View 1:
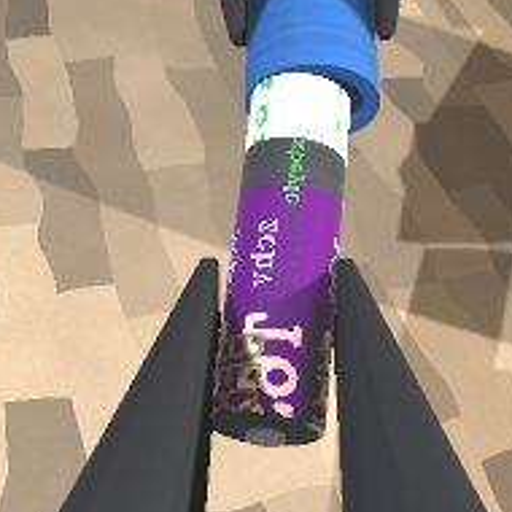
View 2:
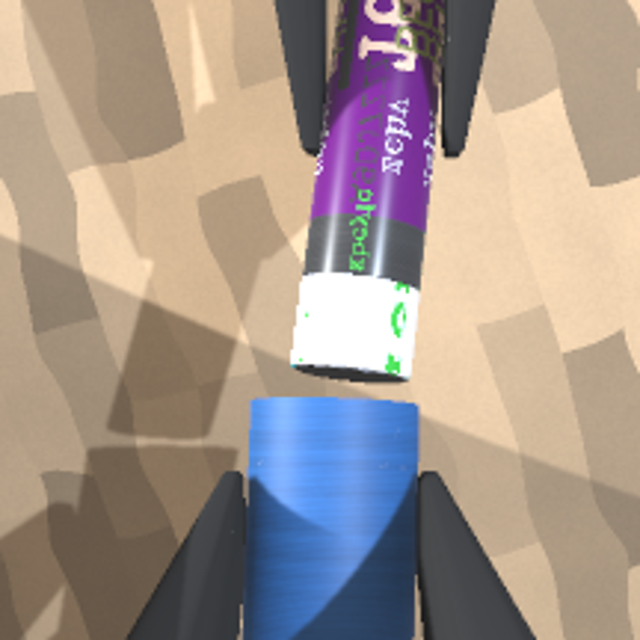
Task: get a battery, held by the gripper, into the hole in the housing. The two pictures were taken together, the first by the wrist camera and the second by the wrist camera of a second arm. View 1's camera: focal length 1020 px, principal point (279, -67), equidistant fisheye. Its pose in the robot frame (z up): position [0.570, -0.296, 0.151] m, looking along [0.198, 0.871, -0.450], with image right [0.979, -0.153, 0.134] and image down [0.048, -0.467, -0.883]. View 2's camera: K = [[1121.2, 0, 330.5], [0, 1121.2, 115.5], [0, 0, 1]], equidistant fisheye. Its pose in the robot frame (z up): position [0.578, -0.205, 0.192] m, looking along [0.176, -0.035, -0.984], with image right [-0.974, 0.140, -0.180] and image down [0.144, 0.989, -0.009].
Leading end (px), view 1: (301, 100)
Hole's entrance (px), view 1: (312, 104)
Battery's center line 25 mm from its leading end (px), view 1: (285, 253)
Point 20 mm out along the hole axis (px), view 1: (314, 220)
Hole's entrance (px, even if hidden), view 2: (335, 404)
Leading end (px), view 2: (349, 375)
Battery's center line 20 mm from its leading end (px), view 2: (369, 214)
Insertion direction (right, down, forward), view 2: [-0.03, 0.95, -0.32]
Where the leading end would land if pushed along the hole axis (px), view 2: (349, 401)
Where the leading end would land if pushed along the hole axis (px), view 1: (301, 83)

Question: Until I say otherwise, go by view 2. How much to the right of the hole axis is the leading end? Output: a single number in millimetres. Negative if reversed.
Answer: 2

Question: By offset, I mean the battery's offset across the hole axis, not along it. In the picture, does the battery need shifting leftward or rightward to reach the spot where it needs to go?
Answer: It needs shifting leftward.

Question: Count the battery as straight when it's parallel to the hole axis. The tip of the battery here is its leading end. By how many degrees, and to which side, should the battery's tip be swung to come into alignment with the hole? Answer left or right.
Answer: 5 degrees, right

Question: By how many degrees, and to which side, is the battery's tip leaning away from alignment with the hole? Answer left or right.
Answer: 5 degrees, left

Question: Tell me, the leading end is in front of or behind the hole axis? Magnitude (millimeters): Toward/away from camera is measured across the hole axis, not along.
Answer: 6 mm in front

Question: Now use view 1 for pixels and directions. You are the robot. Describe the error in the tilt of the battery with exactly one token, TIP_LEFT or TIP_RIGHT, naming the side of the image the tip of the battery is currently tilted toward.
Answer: TIP_RIGHT
